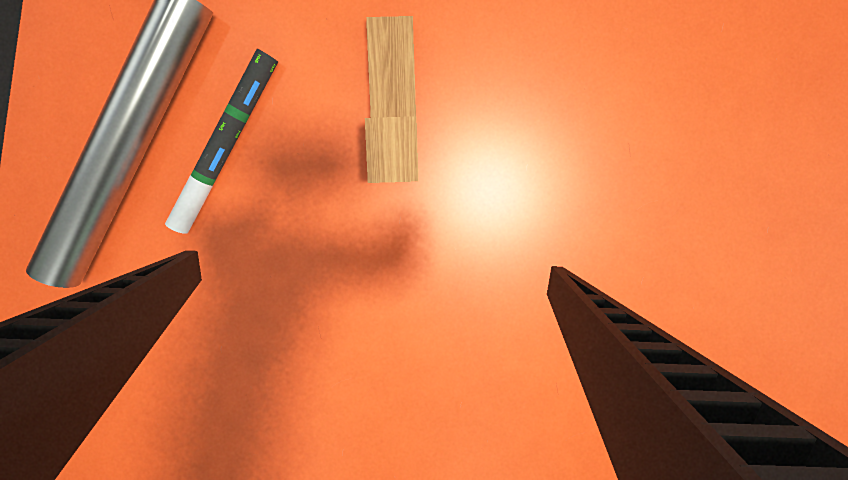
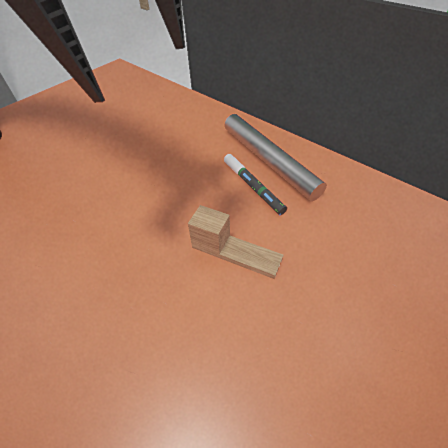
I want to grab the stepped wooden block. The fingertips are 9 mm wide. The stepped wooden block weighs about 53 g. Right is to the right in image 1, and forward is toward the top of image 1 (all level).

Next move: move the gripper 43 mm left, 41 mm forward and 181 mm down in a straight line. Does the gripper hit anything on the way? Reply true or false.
true
